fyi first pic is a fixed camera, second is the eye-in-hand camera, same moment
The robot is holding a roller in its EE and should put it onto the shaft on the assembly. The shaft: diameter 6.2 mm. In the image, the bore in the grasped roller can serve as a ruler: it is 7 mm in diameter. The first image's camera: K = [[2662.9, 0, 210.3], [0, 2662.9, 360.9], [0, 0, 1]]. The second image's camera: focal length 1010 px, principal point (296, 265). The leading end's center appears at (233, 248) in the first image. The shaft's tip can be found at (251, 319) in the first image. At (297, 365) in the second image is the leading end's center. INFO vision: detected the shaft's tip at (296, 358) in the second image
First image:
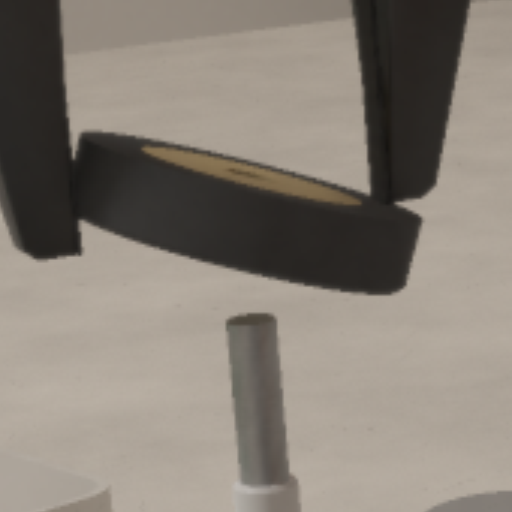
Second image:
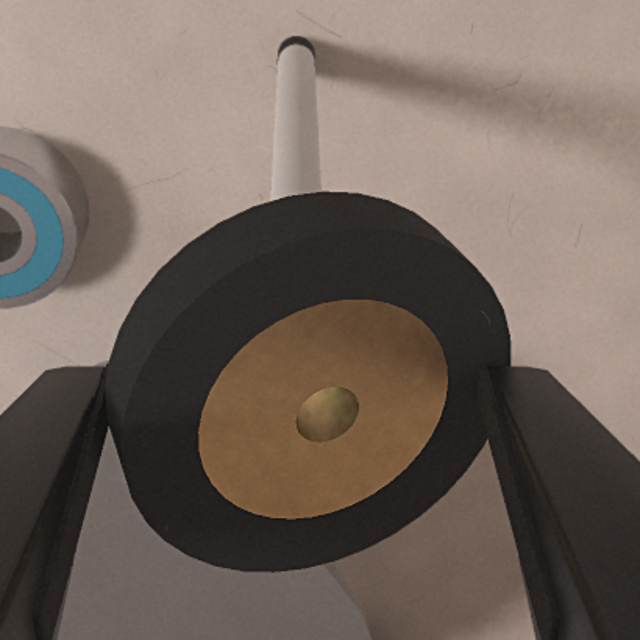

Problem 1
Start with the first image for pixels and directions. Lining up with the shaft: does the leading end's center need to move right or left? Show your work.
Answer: Leading end at (233, 248), shaft at (251, 319)
Gap along the axis ≈ 8.0 mm
Pushed straight on, it lands at (239, 312)
Its miss has a component of 11.3 px left
Scale that way ≈ 8.15 px/mm
Offset = 11.3 / 8.15 = 1.4 mm
=> right
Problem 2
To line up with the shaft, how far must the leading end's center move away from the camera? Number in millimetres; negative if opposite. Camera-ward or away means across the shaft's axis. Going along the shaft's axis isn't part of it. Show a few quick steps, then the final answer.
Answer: The first image: leading end at (233, 248), shaft at (251, 319)
The second image: leading end at (297, 365), shaft at (296, 358)
Let g be the gap along the axis, d the offset away from the first image's camera, and s the offset to the right in the first image
s ≈ -1.4 mm
In the first image it looks 8.8 mm out along the axis: 0.97 g + 0.24 d = 8.8
In the second image it looks 0.7 mm out along the axis: 0.55 g - 0.78 d + 0.28 s = 0.7
Solving: g = 8.0 mm, d = 4.3 mm
=> -4.3
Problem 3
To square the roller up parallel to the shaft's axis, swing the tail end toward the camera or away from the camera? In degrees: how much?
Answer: 5 degrees toward
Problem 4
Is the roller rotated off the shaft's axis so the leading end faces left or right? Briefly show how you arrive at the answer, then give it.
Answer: Leading end at (233, 248)
10 mm back along its center line: (253, 169)
If it were straight, that would be at (226, 168)
The difference has a component of 26.8 px right
At about 8.2 px/mm, that's 26.8 / 8.2 = 3.3 mm
Its tail end leans asin(3.3 / 10) = 19° that way, so its leading end points left
=> left
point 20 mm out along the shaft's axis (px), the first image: (236, 158)
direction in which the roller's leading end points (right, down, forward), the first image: [-0.24, 0.96, 0.15]
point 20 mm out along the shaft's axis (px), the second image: (296, 466)
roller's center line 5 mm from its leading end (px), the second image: (313, 391)
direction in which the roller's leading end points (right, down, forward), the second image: [-0.34, -0.47, 0.82]
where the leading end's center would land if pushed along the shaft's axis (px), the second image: (297, 327)
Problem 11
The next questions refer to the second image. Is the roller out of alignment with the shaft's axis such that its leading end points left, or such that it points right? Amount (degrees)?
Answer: 20 degrees left
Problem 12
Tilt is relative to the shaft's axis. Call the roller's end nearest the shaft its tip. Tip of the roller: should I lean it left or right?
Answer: Right.
